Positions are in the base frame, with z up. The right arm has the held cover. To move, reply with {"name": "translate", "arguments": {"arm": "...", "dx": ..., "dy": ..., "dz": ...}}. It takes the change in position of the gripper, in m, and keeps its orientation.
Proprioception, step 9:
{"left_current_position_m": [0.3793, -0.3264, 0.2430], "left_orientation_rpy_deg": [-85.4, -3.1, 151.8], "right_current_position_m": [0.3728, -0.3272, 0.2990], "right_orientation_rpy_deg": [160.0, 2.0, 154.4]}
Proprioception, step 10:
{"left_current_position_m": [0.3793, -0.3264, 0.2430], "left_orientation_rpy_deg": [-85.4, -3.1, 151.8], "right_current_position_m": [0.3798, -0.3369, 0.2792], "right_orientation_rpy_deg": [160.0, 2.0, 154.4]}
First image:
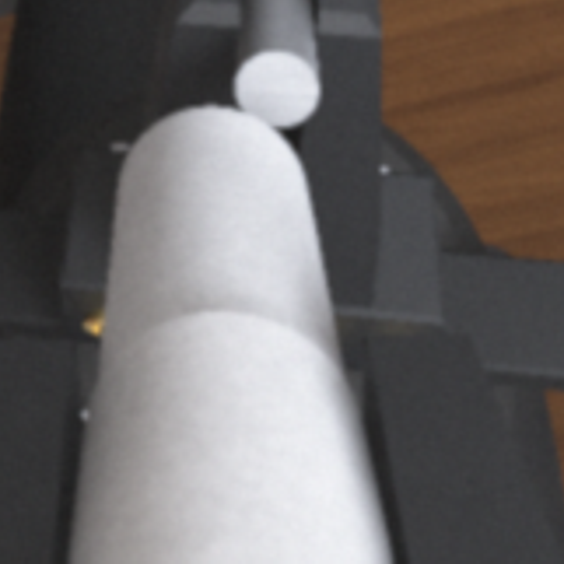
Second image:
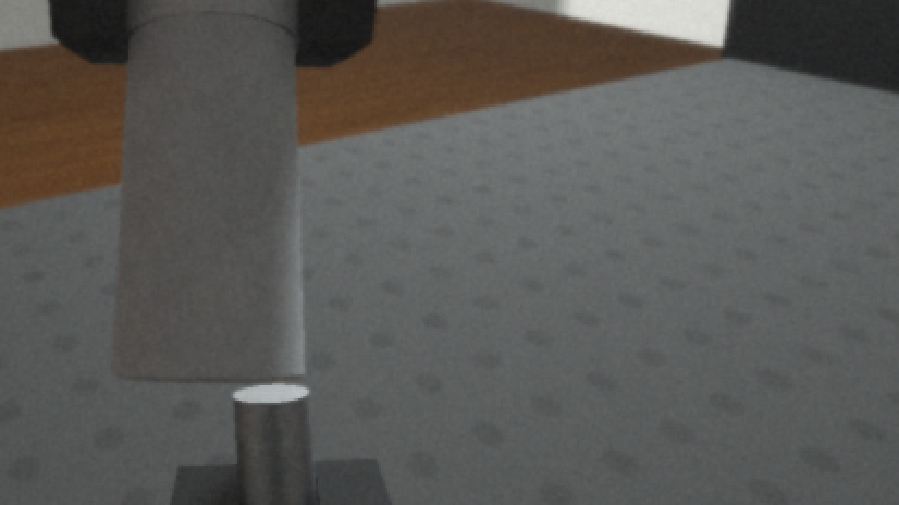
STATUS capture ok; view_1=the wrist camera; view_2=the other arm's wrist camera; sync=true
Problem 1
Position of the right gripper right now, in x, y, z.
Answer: [0.3798, -0.3369, 0.2792]
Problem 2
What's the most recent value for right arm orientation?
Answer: [160.0, 2.0, 154.4]
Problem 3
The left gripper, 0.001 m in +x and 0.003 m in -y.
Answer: {"name": "translate", "arguments": {"arm": "left", "dx": 0.0010, "dy": -0.0030, "dz": 0.0000}}
